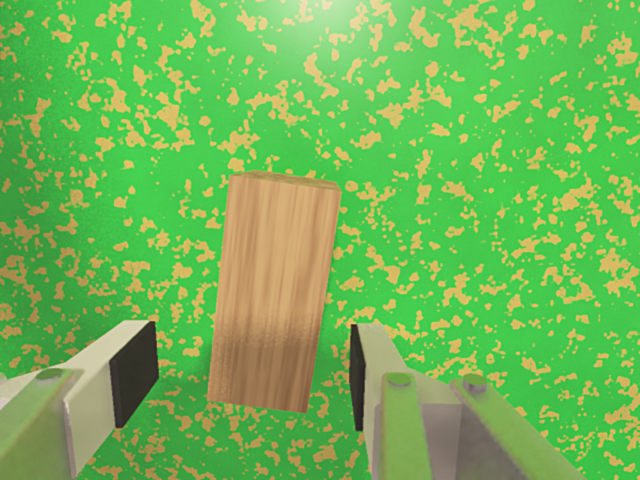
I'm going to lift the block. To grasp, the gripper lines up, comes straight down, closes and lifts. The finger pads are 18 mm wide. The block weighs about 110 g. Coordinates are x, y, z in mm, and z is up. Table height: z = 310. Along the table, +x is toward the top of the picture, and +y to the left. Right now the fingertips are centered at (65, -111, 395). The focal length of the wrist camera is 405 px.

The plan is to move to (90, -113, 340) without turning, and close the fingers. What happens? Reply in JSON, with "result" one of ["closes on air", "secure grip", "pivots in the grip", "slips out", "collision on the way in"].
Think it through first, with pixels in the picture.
Open fingertips: (210, 230) and (345, 232)
Their height above the table: 30 mm
Way in: clear.
The fingers overlap it by 26 mm from their tips.
Width at the pads: 39 mm
Once gripped, the pads press on it about 5° from head-on.
Weight: about 110 g
Center of mass: (278, 278), 20 mm horizontally from the middle of where it's gripped
The pads can hold that.
Answer: {"result": "secure grip"}

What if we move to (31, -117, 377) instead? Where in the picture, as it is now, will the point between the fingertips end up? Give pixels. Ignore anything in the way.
(282, 417)

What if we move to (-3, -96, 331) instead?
(247, 418)
